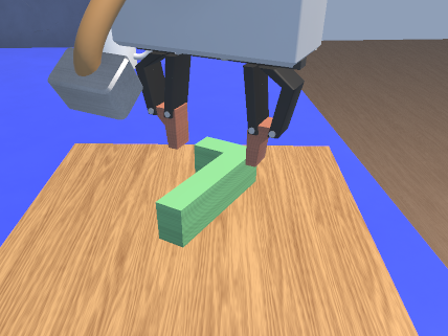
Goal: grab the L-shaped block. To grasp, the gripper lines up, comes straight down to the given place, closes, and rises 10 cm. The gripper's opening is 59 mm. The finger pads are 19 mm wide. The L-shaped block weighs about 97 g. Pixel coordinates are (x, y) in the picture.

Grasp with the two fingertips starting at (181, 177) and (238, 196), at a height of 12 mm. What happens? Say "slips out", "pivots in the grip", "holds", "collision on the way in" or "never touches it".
holds
